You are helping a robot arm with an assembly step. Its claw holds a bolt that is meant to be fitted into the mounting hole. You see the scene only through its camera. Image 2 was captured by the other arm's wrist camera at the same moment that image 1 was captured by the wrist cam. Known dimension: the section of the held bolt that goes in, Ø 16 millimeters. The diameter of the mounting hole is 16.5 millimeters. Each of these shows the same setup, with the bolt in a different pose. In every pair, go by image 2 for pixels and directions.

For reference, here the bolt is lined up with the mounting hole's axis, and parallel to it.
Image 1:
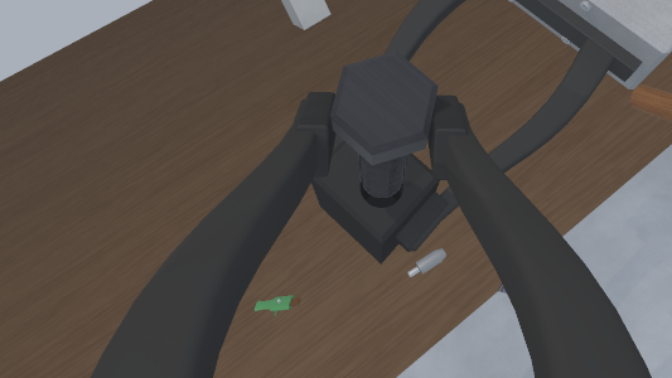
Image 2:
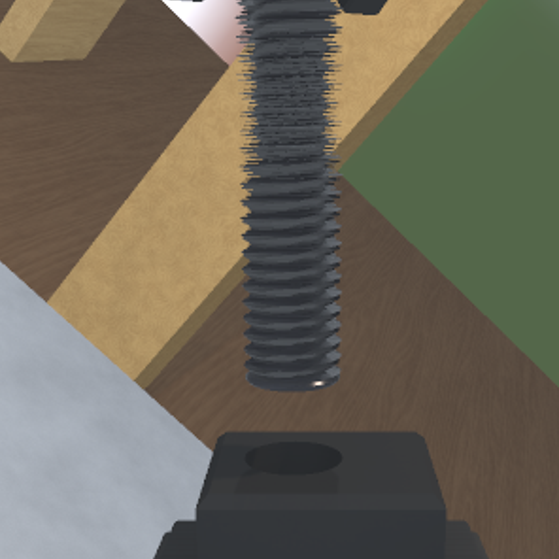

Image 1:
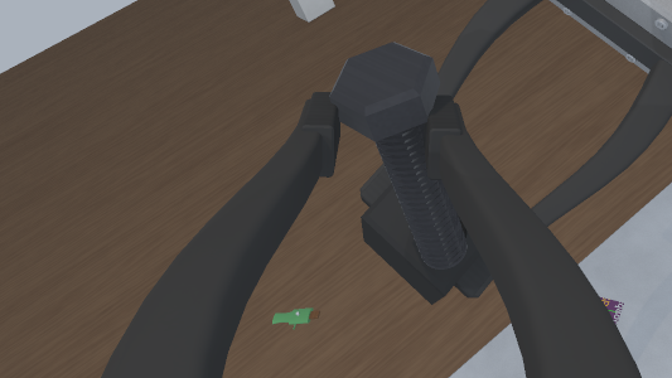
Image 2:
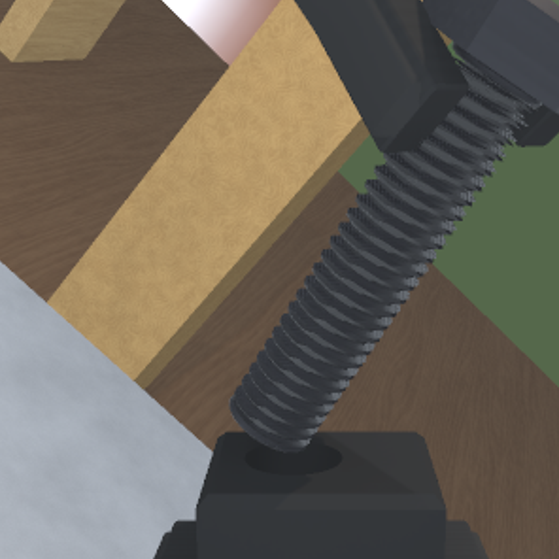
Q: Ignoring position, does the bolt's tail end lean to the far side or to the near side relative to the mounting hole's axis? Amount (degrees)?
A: near side, 12°
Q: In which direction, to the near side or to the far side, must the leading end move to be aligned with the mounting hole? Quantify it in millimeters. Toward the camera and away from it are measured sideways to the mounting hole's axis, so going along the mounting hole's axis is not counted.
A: near side, 5.7 mm

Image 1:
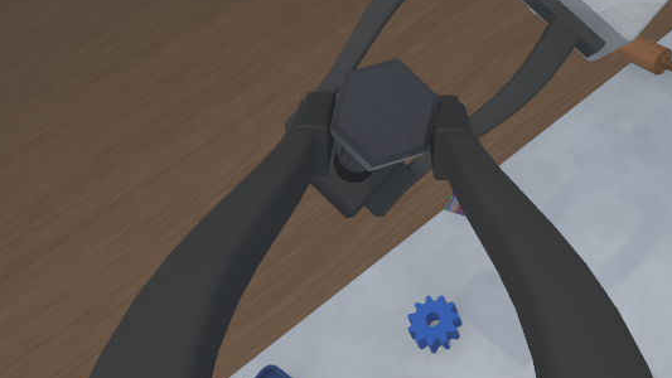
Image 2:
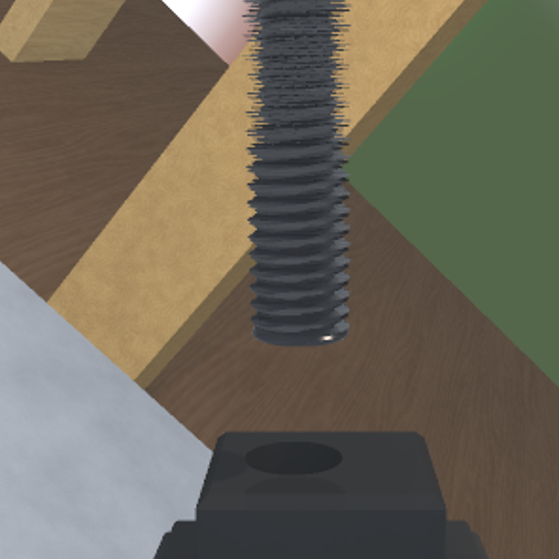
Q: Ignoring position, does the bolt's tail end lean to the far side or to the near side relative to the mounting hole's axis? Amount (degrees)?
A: near side, 2°
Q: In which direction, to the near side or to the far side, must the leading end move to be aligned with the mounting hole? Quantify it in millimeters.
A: far side, 1.4 mm

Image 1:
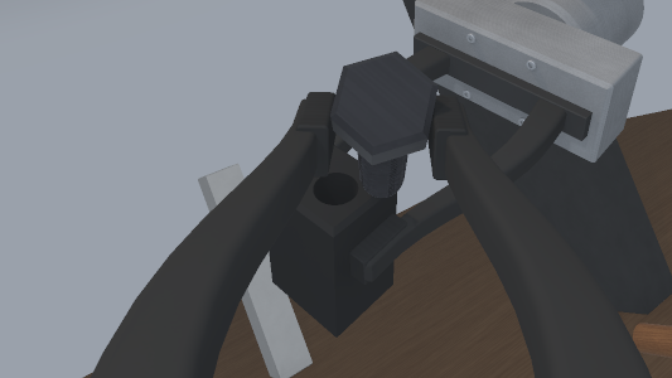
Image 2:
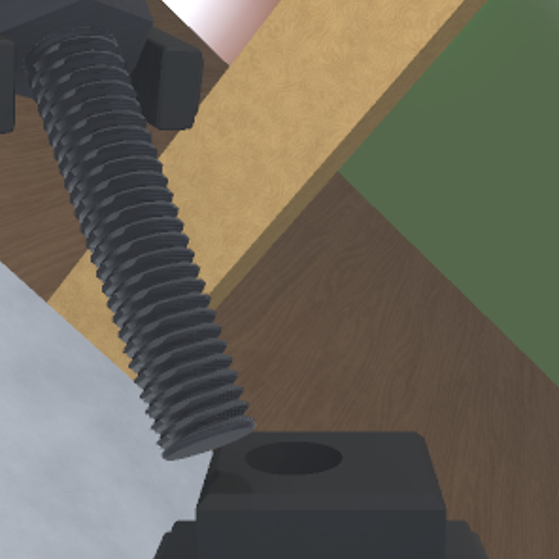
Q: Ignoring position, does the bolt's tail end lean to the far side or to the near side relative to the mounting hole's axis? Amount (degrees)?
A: far side, 26°
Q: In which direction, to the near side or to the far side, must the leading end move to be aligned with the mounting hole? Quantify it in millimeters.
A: far side, 10.0 mm

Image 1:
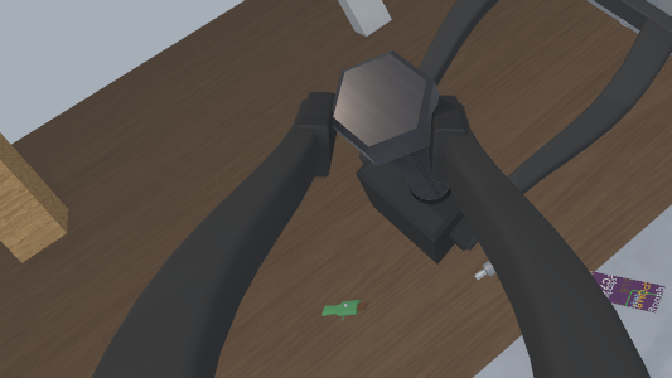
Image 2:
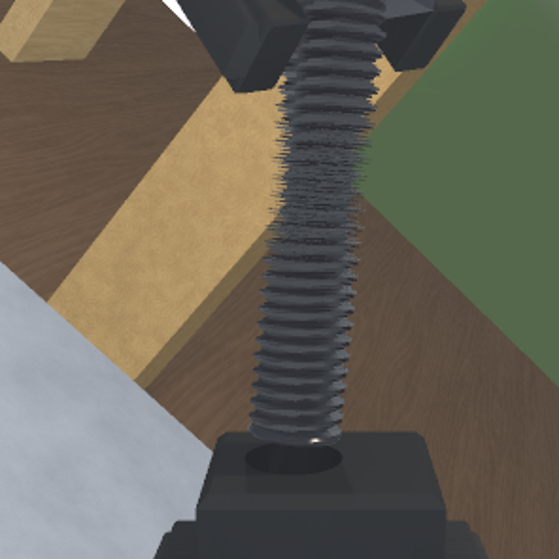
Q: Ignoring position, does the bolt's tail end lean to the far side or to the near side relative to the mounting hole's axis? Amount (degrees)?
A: far side, 4°
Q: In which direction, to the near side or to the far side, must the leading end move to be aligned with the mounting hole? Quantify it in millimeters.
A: near side, 0.1 mm

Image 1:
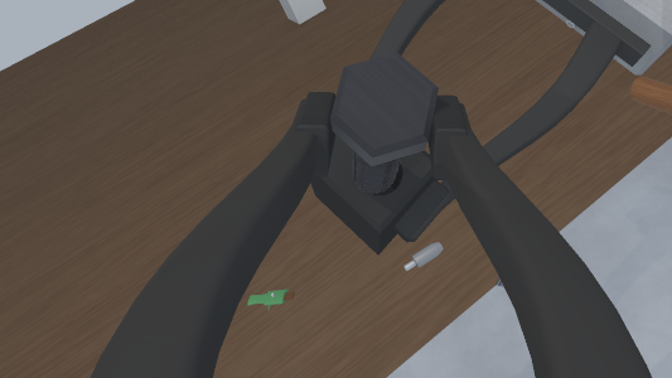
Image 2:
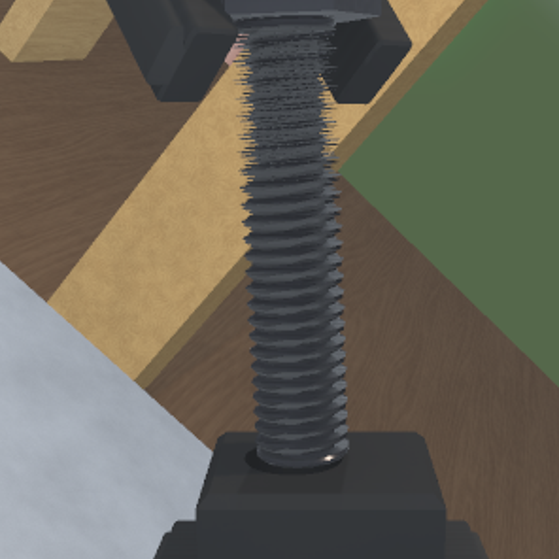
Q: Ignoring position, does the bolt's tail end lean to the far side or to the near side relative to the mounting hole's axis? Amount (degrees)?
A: 0°
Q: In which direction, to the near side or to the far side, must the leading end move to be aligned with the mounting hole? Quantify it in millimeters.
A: near side, 1.2 mm
